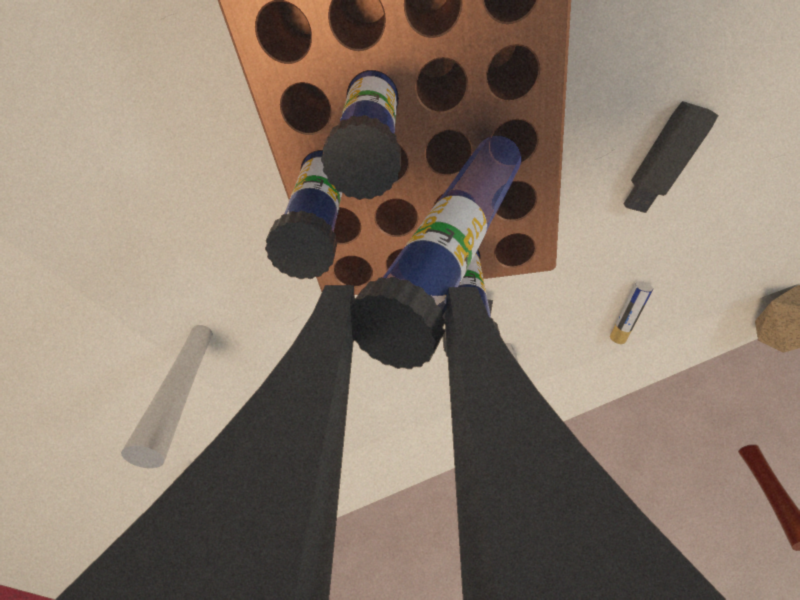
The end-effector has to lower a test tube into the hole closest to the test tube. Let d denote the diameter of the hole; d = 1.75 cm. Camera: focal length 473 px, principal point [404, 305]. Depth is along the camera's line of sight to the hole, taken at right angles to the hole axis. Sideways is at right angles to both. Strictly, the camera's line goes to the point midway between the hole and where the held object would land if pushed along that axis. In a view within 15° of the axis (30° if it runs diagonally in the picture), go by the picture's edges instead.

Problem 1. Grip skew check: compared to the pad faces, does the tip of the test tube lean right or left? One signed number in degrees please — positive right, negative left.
22

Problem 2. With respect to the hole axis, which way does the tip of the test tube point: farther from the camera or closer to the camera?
farther

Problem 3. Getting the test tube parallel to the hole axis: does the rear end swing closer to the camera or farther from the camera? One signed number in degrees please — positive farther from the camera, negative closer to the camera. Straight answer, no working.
11

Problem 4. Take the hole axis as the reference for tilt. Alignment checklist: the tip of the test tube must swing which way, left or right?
left

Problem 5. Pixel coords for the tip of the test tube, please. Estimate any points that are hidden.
[498, 158]

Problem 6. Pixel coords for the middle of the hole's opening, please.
[513, 143]

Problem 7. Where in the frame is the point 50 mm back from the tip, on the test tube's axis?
[457, 224]

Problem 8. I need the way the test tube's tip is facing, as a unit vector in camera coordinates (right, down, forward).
[0.38, -0.60, 0.70]

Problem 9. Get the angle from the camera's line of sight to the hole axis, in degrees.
25°

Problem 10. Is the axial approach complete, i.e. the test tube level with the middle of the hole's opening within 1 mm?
no

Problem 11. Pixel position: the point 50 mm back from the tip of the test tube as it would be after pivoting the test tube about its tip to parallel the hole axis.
[523, 231]

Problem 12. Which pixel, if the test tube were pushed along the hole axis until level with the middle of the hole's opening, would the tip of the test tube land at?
[494, 148]

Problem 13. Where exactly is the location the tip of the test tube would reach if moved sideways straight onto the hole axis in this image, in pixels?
[518, 153]

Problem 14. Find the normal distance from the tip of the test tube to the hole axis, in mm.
7.2 mm
